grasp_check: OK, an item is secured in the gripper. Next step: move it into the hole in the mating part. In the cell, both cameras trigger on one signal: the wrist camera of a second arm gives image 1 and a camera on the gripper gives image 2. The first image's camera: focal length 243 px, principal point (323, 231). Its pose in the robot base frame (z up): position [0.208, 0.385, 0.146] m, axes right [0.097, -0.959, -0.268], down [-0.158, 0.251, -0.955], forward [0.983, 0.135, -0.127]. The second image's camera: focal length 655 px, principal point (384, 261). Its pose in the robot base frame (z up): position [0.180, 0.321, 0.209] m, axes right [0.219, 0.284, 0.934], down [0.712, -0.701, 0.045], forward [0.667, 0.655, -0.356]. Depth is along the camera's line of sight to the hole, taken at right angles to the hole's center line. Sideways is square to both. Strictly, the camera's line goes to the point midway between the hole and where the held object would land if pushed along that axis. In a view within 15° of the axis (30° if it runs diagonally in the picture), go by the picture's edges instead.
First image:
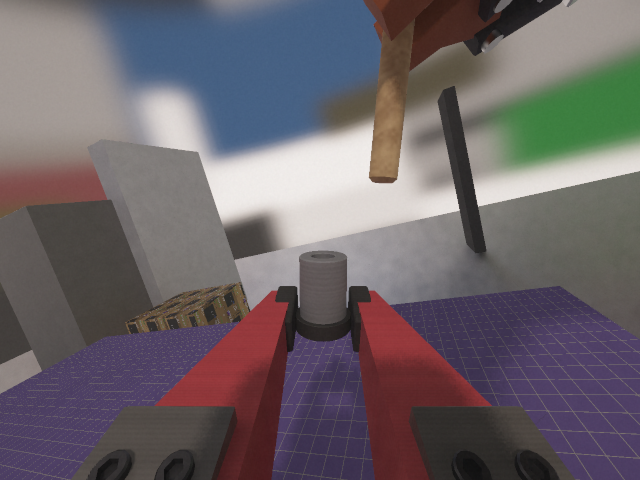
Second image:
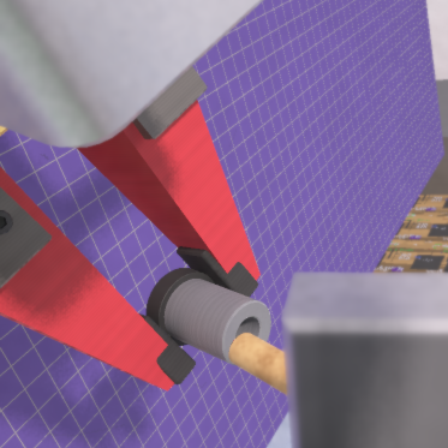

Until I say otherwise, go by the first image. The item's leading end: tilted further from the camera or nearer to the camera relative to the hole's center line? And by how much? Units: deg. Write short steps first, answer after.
If it were straight, the item would be seen about 94° from end-on
It's seen about 96° from end-on
Its back end leans 96 - 94 = 2° further from the camera, so its leading end points nearer to the camera
Answer: nearer, 2°

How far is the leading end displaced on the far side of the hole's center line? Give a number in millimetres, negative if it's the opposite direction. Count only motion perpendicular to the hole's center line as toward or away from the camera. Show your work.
The first image: leading end at (382, 182), hole at (323, 255)
The second image: leading end at (238, 346), hole at (248, 333)
Let g be the gap along the axis, d the offset away from the first image's camera, and s the offset to the right in the first image
s ≈ 14.5 mm
In the first image it looks 15.0 mm out along the axis: 0.97 g + 0.23 d - 0.02 s = 15.0
In the second image it looks 2.6 mm across the axis (down is positive): 0.44 d + 0.9 s = 2.6
Solving: g = 21.4 mm, d = -23.8 mm
Answer: -23.8

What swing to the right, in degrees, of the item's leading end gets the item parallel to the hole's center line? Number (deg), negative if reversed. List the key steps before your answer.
Leading end at (382, 182)
20 mm back along its center line: (393, 80)
If it were straight, that would be at (385, 78)
The difference has a component of 7.8 px to the right
At about 5.19 px/mm, that's 7.8 / 5.19 = 1.5 mm
Its back end leans asin(1.5 / 20) = 4° that way, so its leading end points to the left
Answer: 4
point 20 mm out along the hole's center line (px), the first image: (323, 192)
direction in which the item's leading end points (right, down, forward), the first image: [-0.08, 0.99, 0.11]
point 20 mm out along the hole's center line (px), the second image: (318, 362)
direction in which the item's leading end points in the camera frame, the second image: [-0.79, -0.32, 0.52]
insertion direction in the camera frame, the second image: [-0.83, -0.25, 0.50]
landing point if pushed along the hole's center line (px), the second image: (157, 311)
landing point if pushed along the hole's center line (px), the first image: (379, 281)
